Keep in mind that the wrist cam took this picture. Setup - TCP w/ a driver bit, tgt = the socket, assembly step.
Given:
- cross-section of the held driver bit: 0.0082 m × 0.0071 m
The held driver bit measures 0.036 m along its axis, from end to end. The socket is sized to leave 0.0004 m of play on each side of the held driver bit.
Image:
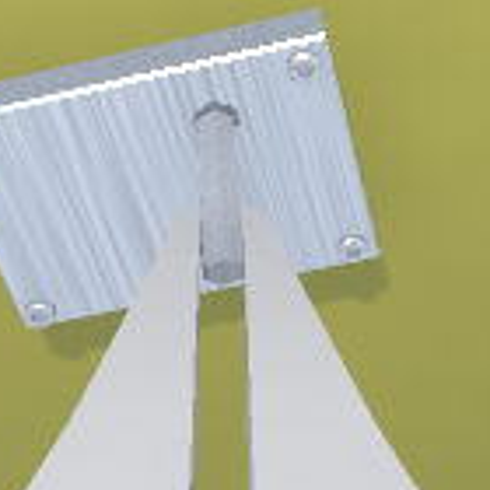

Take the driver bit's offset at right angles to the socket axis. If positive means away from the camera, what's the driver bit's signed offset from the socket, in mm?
-1.7 mm

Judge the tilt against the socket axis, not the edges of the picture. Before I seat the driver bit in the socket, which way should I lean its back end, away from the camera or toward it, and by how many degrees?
Toward the camera, by 7 degrees.

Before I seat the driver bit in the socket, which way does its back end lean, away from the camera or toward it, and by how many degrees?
Away from the camera, by 7 degrees.

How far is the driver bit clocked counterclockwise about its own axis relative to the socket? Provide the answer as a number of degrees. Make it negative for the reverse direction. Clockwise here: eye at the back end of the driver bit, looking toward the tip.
-15

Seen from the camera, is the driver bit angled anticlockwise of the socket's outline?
No

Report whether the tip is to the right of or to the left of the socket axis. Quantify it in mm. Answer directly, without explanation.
left, 0.4 mm

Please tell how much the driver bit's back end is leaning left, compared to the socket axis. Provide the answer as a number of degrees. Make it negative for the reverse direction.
-2

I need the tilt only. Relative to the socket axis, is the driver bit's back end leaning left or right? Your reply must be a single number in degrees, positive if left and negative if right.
-2

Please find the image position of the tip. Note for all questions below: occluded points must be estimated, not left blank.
(215, 123)

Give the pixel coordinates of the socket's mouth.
(217, 123)

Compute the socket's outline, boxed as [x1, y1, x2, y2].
[196, 106, 237, 139]

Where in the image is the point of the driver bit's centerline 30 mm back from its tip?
(222, 243)

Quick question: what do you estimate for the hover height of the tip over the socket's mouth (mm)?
2.3 mm

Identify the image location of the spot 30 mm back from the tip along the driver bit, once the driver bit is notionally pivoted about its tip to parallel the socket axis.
(216, 229)

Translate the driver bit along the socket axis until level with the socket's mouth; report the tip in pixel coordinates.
(214, 116)

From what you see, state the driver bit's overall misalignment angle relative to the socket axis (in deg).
7 degrees
